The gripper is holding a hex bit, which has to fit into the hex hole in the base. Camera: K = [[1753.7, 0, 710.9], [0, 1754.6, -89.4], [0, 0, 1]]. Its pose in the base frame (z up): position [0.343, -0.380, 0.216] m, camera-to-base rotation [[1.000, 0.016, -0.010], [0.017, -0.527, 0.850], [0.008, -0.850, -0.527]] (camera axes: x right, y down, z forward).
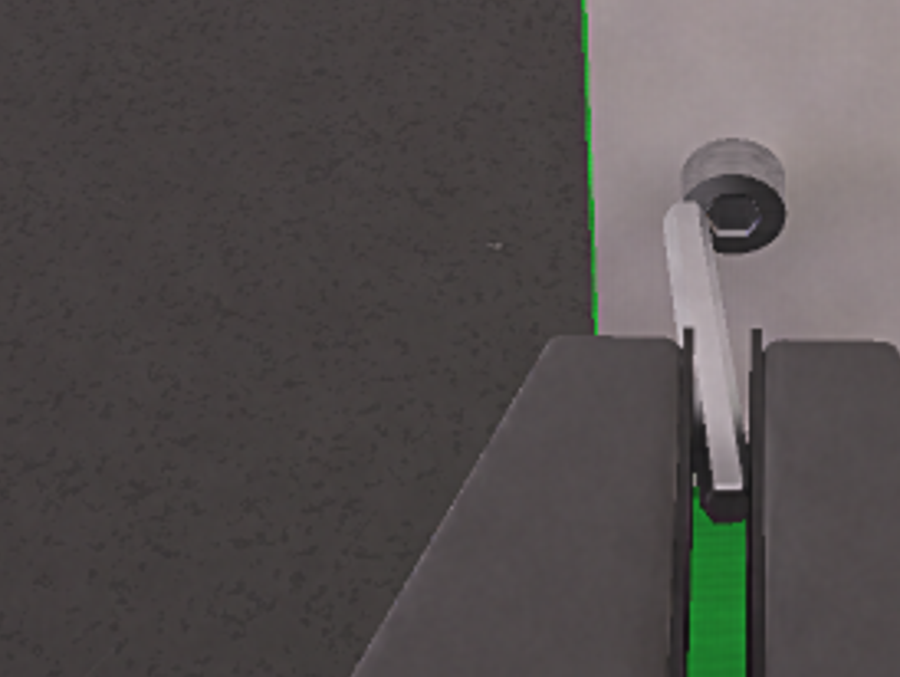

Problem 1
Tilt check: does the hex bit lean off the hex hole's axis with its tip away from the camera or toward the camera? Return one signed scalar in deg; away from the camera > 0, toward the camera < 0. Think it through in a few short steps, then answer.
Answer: Tip at (684, 217)
30 mm back along its center line: (727, 499)
If it were straight, that would be at (669, 557)
The difference has a component of 52.0 px toward the camera
At about 11.22 px/mm, that's 52.0 / 11.22 = 4.6 mm
Its rear end leans asin(4.6 / 30) = 9° that way, so its tip points away from the camera
Answer: 9
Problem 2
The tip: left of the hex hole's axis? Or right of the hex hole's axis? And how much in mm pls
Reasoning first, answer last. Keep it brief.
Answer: Tip at (684, 217), hex hole at (733, 214)
Gap along the axis ≈ 0.4 mm
Pushed straight in, it lands at (685, 213)
Its miss has a component of 47.9 px left
Scale that way ≈ 13.42 px/mm
Offset = 47.9 / 13.42 = 3.6 mm
Answer: left, 3.6 mm
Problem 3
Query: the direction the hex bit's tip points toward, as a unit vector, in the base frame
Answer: [-0.11, 0.98, -0.15]
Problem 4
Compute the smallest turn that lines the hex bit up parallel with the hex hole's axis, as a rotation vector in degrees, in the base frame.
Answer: [9, 0, -7]
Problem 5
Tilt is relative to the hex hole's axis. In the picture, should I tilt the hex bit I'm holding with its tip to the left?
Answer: No
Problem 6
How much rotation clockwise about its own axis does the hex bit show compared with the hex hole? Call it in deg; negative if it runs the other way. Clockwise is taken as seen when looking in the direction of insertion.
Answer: 0
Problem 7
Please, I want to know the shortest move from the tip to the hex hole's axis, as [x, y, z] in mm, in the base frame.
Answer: [3.6, 0.0, 0.0]
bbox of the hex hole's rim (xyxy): [706, 196, 759, 233]
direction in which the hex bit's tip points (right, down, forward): [-0.10, -0.39, 0.92]
